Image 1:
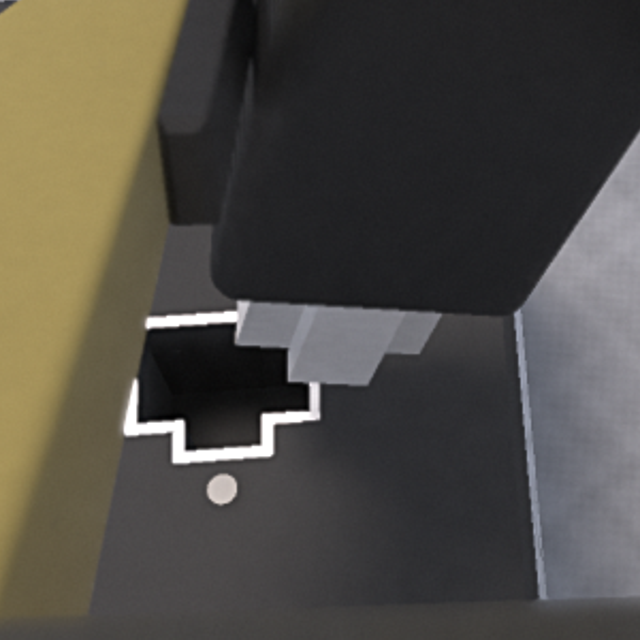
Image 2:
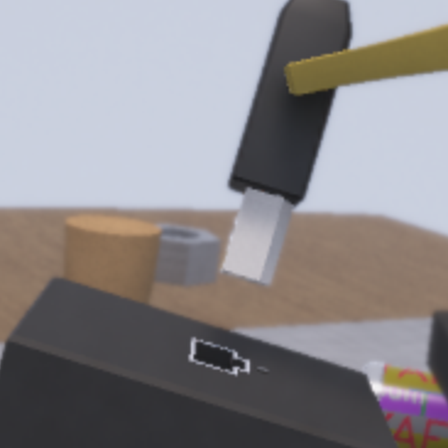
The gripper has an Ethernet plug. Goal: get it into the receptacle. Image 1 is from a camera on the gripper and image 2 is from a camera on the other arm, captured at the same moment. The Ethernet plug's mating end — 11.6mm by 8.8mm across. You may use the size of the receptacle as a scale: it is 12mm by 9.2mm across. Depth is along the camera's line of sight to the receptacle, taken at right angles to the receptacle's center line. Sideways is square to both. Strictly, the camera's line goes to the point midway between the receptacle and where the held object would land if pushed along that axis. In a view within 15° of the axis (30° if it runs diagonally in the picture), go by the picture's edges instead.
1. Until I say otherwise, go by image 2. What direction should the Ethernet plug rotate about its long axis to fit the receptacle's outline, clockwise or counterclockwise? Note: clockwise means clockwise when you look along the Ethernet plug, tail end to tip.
Counterclockwise
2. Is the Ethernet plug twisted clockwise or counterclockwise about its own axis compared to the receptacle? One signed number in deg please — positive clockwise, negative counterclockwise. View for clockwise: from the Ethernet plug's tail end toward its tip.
+3
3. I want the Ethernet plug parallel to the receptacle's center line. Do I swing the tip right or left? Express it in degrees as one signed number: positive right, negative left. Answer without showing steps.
-1
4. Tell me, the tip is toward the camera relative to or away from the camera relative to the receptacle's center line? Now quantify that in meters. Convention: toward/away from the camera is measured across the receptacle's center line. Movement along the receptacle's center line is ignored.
Away, 0.008 m
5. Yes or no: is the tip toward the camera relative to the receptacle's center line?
No
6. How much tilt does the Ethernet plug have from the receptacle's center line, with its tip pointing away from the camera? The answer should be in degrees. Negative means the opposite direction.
-14
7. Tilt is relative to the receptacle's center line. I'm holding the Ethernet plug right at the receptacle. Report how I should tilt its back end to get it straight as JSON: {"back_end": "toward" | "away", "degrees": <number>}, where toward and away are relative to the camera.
{"back_end": "toward", "degrees": 14}
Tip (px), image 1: (328, 301)
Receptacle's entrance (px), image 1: (223, 369)
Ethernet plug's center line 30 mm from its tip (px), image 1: (424, 75)
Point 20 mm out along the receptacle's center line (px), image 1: (179, 259)
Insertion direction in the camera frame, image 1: [-0.01, 0.51, 0.86]
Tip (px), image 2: (238, 277)
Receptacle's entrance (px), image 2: (214, 356)
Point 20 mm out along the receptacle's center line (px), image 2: (251, 244)
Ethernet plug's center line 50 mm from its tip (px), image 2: (318, 11)
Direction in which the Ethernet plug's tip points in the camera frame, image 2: [-0.29, 0.95, 0.06]
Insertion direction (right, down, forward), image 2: [-0.29, 0.91, 0.30]
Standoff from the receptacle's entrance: 0.012 m
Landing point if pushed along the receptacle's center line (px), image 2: (216, 343)
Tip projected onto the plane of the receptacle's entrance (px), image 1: (342, 366)
